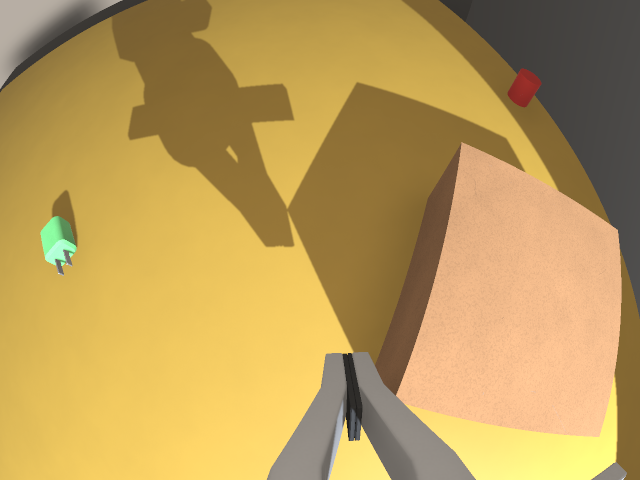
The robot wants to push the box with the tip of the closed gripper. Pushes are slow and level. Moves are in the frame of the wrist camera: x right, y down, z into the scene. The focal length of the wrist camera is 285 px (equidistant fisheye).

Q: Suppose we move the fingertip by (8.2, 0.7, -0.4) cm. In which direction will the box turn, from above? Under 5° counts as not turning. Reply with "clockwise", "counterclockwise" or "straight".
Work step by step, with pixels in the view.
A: The push goes from (346, 369) to (512, 365).
In the view, it goes mostly right.
The center of mass is at (518, 306). Projected to the push's height, it's at (538, 299).
The push's line passes below the center of mass.
Pushing right, below the center of mass, turns it counterclockwise.
Answer: counterclockwise
